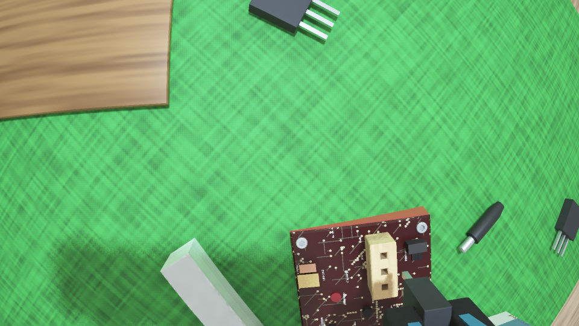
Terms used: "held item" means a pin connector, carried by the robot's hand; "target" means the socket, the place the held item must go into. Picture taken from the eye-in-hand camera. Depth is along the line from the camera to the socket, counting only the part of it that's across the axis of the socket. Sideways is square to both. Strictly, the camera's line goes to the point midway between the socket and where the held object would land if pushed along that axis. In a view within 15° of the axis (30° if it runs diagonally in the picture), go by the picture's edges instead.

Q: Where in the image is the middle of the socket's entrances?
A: [384, 272]
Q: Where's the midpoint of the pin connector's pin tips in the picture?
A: [404, 291]
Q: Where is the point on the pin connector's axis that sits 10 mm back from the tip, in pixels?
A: [410, 301]
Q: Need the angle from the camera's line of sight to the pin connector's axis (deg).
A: 28 degrees
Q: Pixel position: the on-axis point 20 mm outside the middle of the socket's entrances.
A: [393, 290]
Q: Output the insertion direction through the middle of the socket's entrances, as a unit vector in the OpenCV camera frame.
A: [0.08, -0.06, 0.99]
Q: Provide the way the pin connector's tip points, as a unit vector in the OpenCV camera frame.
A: [0.09, -0.03, 1.00]
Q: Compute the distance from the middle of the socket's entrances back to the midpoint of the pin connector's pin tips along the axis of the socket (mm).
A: 16.8 mm
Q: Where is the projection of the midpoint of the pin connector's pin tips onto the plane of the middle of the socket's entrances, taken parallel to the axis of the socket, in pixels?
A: [395, 276]
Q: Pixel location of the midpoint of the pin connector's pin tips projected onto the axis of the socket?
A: [392, 287]
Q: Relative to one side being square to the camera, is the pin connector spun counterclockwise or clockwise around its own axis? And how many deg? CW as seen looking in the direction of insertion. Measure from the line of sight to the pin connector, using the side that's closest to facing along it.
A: clockwise, 29 degrees
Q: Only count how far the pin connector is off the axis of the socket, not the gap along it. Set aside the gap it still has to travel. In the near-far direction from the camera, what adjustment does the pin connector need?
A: Move it nearer the camera.
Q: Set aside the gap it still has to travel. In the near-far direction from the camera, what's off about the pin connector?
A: It's too far from the camera.
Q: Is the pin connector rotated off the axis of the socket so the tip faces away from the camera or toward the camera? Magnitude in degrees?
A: away, 2 degrees
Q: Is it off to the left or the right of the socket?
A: right
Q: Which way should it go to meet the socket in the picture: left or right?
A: Left
